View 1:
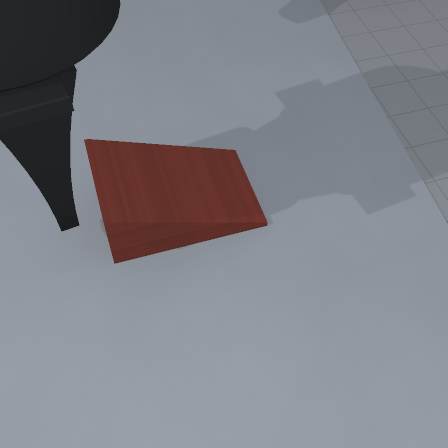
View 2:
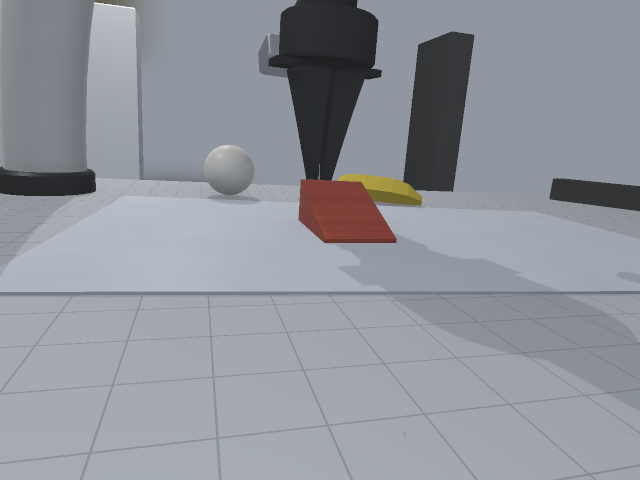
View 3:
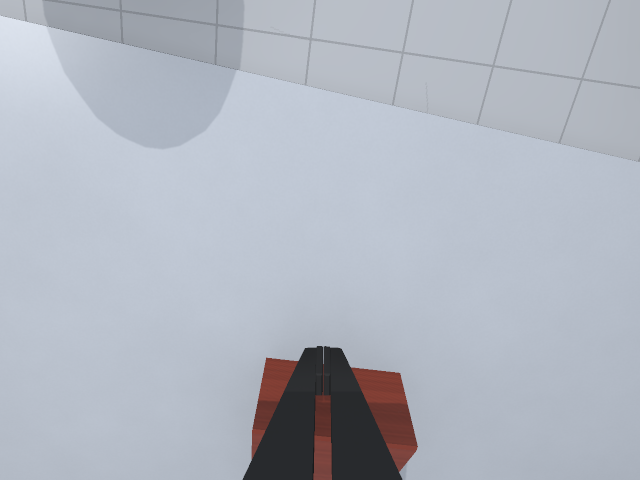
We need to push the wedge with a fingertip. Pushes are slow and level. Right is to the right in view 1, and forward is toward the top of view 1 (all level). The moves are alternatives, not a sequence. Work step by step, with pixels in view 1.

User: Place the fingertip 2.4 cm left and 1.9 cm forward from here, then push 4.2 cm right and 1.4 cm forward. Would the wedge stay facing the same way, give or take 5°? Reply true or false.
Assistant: Center of mass: (157, 195)
Path: (27, 189) to (113, 170)
Looking along the push, its line passes 1.9 cm left of the center of mass.
Pushing on the left turns it clockwise.
Answer: false

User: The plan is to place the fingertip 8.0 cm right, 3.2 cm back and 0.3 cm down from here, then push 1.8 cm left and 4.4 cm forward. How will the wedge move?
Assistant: Center of mass: (157, 195)
Path: (230, 283) to (194, 207)
Looking along the push, its line passes 1.5 cm right of the center of mass.
Pushing on the right turns it counterclockwise.
Answer: It slides, and turns counterclockwise by about 15° (seen from above).

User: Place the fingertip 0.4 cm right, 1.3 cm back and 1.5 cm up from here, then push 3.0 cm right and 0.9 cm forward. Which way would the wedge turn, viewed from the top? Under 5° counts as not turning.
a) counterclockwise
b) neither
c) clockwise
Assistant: Center of mass: (157, 195)
Path: (64, 225) to (132, 211)
Looking along the push, its line passes 2.1 cm right of the center of mass.
Pushing on the right turns it counterclockwise.
Answer: a

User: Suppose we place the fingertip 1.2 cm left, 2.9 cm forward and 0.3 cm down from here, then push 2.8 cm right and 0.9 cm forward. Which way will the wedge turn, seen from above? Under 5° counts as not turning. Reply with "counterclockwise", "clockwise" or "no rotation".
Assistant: Center of mass: (157, 195)
Path: (55, 179) to (110, 167)
Looking along the push, its line passes 2.5 cm left of the center of mass.
Pushing on the left turns it clockwise.
Answer: clockwise

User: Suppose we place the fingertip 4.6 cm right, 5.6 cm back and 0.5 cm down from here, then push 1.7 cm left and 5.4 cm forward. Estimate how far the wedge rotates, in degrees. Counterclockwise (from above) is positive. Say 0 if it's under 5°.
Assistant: Center of mass: (157, 195)
Path: (153, 332) to (126, 230)
Looking along the push, its line passes 2.0 cm left of the center of mass.
Pushing on the left turns it clockwise.
Answer: -17

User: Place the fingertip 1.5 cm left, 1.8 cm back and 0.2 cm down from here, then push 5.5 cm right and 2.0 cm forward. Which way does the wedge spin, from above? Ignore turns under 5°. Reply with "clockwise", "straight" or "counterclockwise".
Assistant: Center of mass: (157, 195)
Path: (30, 253) to (149, 221)
Looking along the push, its line passes 1.6 cm right of the center of mass.
Pushing on the right turns it counterclockwise.
Answer: counterclockwise
